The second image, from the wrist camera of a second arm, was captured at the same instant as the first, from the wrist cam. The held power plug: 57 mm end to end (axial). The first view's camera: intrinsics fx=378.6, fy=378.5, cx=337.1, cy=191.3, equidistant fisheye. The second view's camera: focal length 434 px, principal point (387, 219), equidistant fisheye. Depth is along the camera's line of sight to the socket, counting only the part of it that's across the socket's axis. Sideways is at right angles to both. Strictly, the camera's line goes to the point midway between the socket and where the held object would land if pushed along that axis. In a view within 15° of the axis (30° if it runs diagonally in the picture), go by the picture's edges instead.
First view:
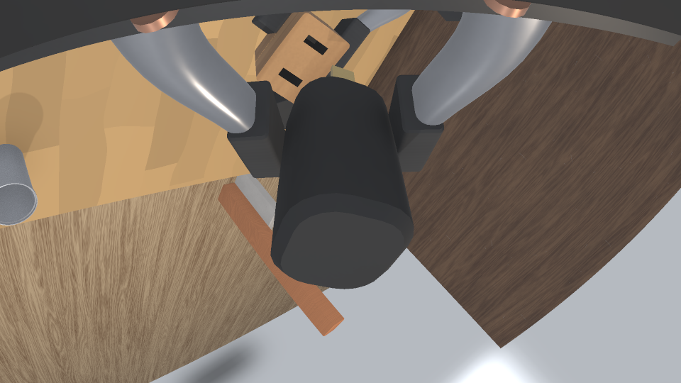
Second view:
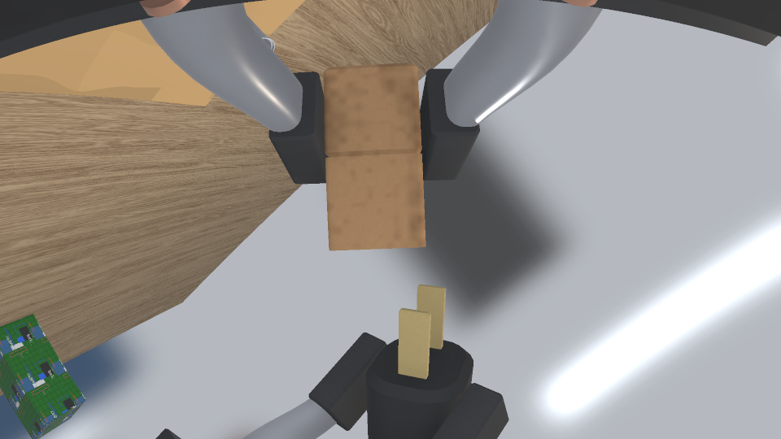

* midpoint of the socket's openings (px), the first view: (303, 61)
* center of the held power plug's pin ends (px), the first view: (333, 88)
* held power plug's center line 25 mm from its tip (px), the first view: (336, 141)
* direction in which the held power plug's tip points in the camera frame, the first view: [-0.03, -0.70, 0.71]
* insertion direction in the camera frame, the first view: [-0.21, -0.57, 0.79]
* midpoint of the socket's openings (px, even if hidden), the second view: (379, 243)
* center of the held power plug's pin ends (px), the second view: (423, 297)
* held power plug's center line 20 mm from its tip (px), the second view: (420, 375)
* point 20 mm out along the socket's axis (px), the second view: (383, 335)
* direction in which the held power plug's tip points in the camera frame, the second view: [0.00, -0.97, -0.26]
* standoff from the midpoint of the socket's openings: 12 mm
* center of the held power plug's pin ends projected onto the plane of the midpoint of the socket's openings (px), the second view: (422, 241)
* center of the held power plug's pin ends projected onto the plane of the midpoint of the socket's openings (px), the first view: (326, 76)

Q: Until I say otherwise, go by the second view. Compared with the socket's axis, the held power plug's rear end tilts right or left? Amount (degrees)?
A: 3 degrees left

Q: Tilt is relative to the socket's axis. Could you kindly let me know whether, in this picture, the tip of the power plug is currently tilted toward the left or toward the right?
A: The tip is tilted toward the right.

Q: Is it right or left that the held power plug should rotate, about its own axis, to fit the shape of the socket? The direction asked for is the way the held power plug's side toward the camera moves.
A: right

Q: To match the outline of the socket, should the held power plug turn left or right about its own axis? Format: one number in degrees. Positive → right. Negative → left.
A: +20

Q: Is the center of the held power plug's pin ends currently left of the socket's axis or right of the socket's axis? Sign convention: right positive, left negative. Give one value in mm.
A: +9

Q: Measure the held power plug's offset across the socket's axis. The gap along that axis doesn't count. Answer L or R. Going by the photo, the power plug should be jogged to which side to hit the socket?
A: L

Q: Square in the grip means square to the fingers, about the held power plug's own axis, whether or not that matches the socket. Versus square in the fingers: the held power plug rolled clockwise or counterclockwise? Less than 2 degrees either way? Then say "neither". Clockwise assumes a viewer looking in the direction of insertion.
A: clockwise

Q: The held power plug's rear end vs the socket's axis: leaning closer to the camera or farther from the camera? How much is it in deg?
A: 14 degrees farther

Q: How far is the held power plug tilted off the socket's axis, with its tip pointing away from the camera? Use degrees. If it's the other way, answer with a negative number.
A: -14
